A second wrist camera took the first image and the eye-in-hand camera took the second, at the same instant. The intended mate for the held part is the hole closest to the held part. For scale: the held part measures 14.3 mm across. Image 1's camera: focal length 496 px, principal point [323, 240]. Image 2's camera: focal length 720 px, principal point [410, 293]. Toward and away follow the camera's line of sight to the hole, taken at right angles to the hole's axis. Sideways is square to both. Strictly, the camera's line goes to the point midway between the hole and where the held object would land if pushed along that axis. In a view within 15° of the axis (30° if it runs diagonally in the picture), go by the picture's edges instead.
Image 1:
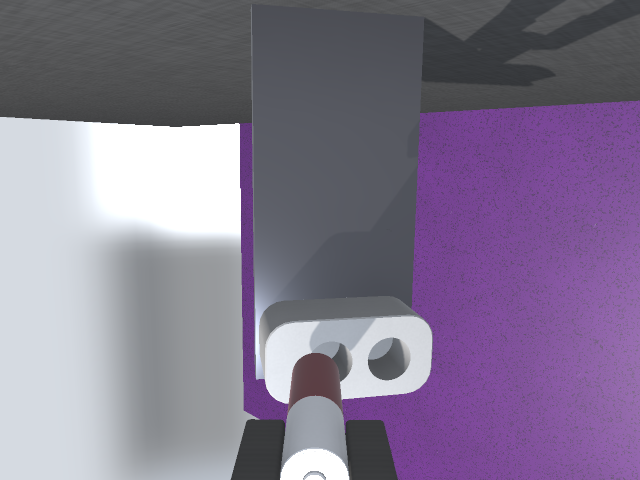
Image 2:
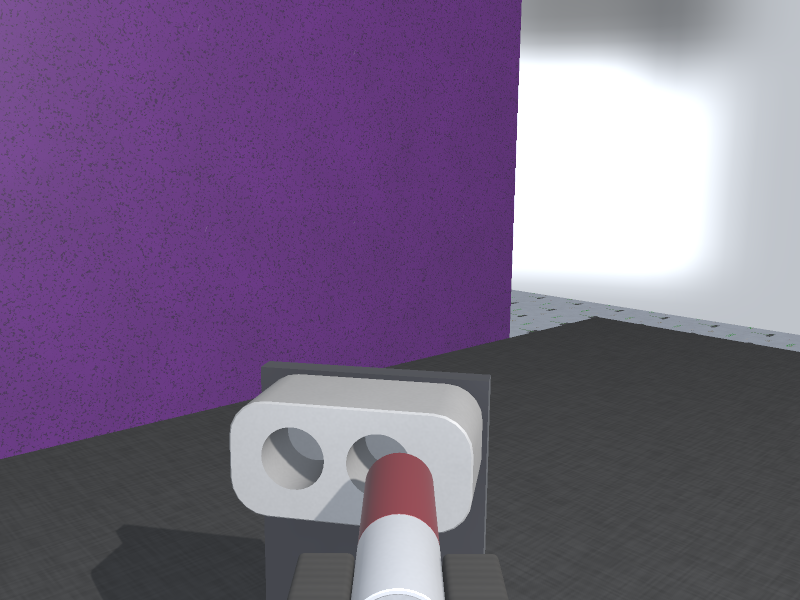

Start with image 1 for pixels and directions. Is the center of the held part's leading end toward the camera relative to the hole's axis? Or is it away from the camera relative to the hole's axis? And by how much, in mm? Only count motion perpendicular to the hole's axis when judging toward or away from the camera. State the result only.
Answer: Toward, 2.8 mm
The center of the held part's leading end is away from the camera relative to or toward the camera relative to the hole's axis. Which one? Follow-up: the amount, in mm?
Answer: Toward, 2.8 mm
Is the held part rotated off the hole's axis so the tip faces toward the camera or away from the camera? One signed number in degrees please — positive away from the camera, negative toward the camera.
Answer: 5
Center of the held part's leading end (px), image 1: [315, 374]
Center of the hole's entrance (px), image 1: [330, 363]
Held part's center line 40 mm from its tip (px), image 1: [314, 451]
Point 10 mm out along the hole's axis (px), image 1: [337, 376]
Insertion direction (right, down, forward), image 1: [-0.20, -0.17, 0.96]
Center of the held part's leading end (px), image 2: [399, 484]
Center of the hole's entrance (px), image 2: [378, 466]
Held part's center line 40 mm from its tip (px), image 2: [398, 595]
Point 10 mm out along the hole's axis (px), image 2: [367, 485]
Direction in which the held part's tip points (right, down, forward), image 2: [-0.01, -0.17, 0.99]
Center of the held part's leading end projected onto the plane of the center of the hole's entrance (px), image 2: [406, 469]
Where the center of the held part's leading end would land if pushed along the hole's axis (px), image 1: [311, 364]
